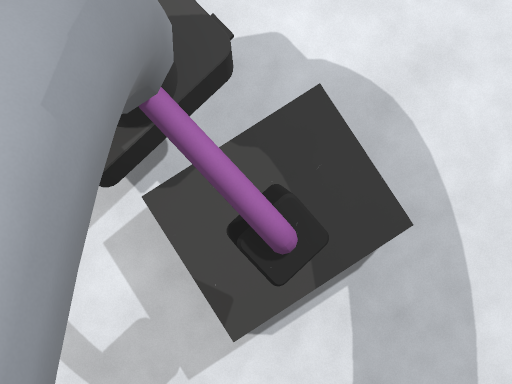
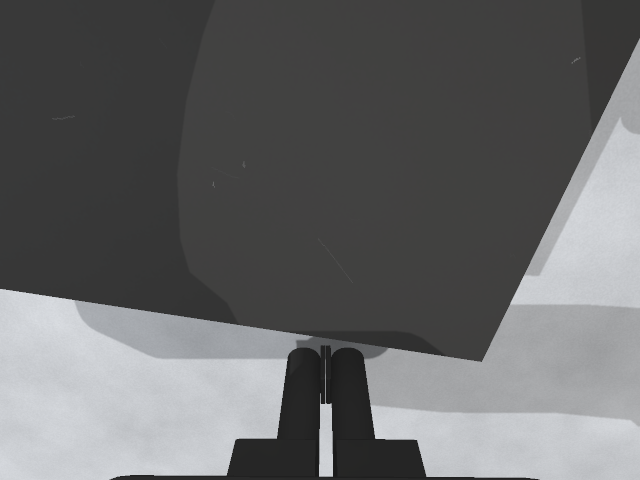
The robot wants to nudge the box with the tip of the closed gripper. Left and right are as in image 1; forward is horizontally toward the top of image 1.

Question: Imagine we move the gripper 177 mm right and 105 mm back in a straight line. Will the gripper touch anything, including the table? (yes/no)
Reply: yes
